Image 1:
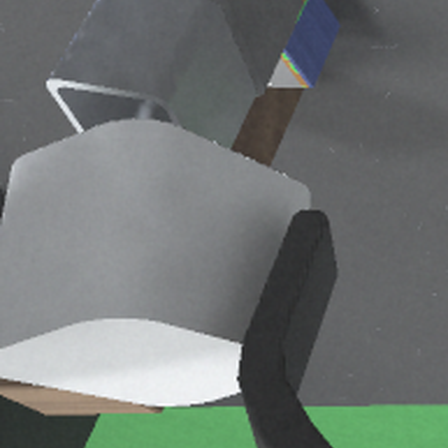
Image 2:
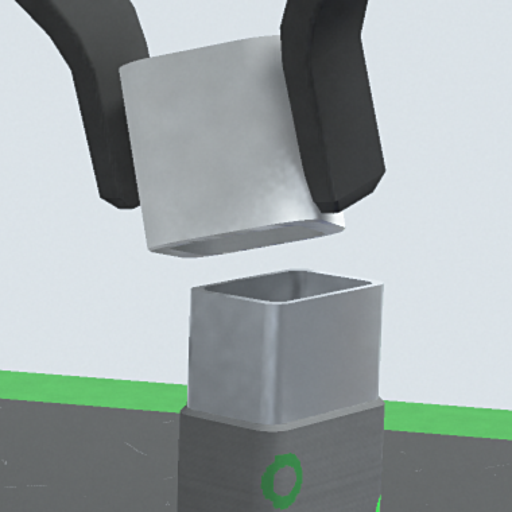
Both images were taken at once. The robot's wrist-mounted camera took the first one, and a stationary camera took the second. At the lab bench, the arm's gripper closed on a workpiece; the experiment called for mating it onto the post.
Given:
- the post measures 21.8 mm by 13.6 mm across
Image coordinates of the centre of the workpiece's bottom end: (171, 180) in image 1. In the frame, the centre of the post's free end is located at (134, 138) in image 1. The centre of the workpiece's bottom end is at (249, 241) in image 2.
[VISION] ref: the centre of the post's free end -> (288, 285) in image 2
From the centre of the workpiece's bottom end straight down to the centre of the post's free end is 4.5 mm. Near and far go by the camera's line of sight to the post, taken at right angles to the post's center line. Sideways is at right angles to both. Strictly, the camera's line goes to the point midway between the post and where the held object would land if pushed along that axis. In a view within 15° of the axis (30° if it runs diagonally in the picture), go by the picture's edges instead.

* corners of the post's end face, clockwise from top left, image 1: (39, 76), (165, 97), (217, 191), (107, 173)
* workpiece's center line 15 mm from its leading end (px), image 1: (157, 308)
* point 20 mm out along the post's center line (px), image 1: (48, 299)
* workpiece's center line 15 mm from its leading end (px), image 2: (229, 115)
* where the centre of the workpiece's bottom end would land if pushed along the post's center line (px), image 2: (247, 278)
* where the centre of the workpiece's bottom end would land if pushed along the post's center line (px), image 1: (187, 147)
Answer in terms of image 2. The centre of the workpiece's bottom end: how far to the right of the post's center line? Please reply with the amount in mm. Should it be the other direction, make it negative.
-4.7
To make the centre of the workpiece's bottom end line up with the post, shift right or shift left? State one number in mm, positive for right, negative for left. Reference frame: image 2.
4.7
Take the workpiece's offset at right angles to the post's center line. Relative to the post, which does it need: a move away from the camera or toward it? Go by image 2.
toward
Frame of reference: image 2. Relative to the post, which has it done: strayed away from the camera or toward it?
away
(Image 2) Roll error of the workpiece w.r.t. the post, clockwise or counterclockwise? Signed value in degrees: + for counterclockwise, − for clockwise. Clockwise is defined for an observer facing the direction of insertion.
28.5
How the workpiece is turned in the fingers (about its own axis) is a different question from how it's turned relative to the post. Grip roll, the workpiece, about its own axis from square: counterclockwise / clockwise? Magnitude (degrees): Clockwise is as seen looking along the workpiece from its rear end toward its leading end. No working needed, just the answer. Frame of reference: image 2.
counterclockwise, 28.2°
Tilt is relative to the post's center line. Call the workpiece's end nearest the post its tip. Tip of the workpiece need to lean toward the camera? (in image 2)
No
